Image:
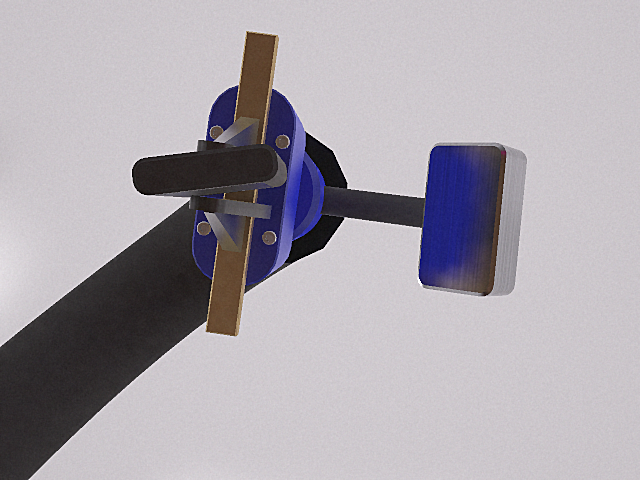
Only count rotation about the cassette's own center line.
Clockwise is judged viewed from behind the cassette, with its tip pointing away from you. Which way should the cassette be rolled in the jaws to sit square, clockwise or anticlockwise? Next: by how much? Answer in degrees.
15 degrees anticlockwise

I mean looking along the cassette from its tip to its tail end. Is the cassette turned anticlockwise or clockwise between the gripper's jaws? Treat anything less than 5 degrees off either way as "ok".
anticlockwise

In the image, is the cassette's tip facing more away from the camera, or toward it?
toward
